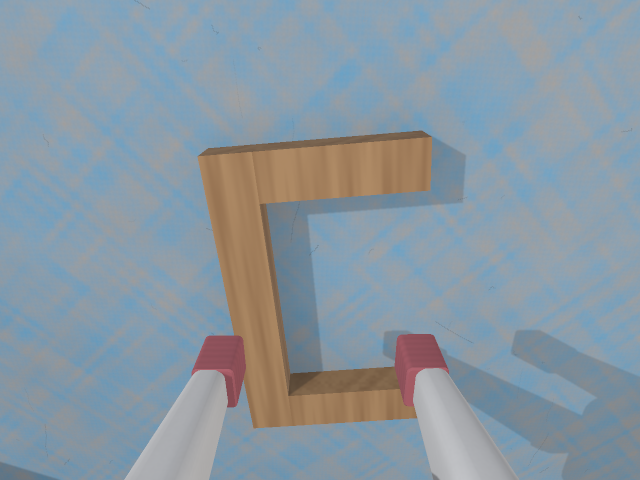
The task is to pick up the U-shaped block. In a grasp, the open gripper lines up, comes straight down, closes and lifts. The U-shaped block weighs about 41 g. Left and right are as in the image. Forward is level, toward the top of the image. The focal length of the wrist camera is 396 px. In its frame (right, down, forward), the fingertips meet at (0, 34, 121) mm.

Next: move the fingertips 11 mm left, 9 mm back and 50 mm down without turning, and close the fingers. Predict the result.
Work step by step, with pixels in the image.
Open fingertips: (240, 292) and (347, 291)
Their height above the table: 4 mm
Way in: a finger hits the U-shaped block at (230, 292).
Answer: A finger hits the U-shaped block on the way in.
